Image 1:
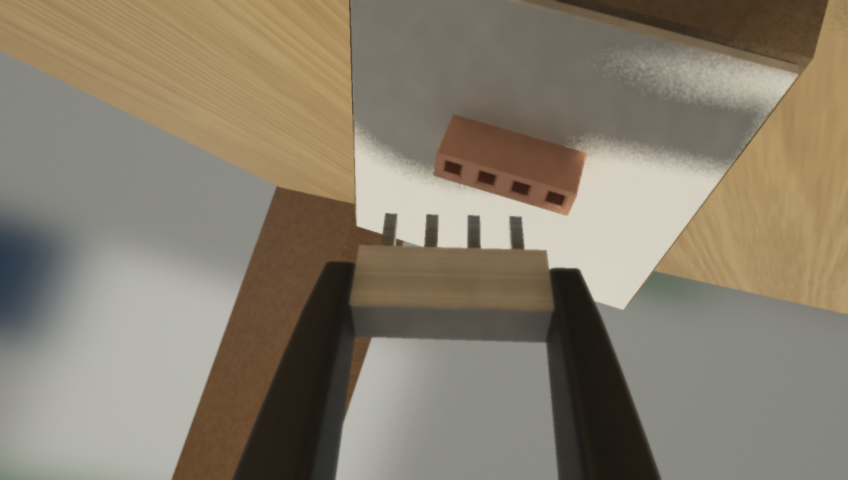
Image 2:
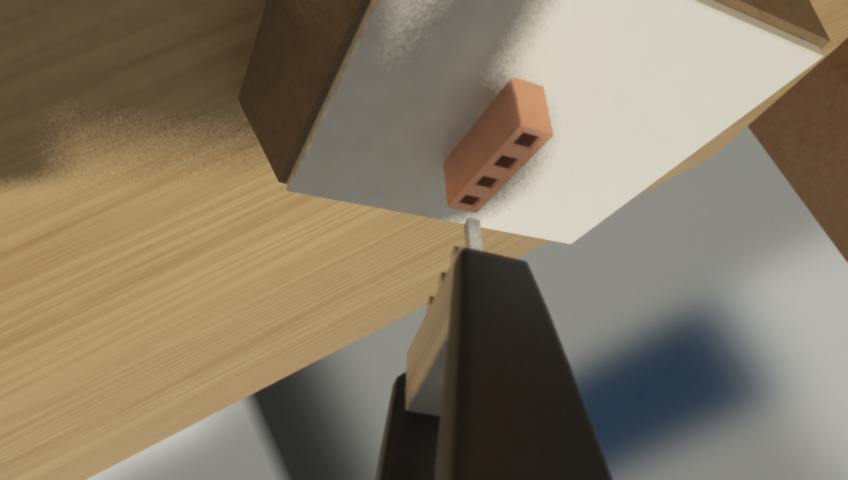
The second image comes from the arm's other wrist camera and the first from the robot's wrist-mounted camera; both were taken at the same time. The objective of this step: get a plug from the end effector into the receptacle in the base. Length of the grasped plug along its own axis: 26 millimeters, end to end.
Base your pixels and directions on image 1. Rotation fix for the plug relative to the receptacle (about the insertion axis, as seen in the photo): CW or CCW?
CW
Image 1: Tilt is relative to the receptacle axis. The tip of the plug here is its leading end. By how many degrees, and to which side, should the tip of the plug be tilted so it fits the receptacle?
13° to the right
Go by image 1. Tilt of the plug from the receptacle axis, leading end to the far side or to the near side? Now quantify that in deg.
12 deg to the far side
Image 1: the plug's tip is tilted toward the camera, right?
no
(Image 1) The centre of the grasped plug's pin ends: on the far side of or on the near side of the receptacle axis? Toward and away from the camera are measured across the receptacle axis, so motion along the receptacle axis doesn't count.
near side
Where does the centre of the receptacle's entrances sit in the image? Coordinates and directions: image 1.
(502, 184)
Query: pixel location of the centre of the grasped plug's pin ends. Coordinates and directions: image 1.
(453, 219)
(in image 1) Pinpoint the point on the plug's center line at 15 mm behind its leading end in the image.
(451, 277)
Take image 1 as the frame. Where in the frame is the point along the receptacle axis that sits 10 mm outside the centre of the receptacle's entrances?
(491, 218)
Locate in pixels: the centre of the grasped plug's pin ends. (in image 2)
(451, 264)
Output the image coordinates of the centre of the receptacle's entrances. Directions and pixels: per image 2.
(496, 173)
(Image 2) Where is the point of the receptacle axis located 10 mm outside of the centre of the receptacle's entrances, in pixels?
(501, 212)
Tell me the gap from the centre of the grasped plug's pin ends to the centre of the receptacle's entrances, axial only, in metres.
0.020
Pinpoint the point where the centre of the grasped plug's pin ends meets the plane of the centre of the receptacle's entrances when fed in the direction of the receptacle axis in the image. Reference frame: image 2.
(443, 182)
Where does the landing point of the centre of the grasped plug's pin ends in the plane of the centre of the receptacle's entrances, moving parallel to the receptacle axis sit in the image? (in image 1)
(479, 147)
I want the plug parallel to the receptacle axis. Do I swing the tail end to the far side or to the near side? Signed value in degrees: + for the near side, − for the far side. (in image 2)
-18
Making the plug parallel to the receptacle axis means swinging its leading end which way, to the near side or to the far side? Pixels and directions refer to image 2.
near side
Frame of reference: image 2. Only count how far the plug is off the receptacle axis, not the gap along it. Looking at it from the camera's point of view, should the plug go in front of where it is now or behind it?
front
